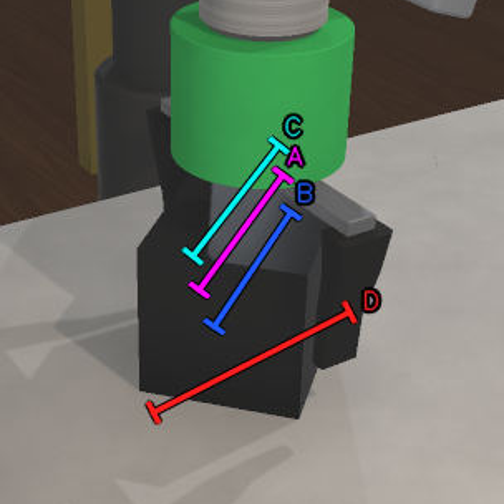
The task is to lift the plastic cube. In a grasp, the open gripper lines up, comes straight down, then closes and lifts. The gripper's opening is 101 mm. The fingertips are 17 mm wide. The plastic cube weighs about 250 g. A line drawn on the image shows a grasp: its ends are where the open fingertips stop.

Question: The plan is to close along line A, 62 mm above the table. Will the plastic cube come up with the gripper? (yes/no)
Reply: yes
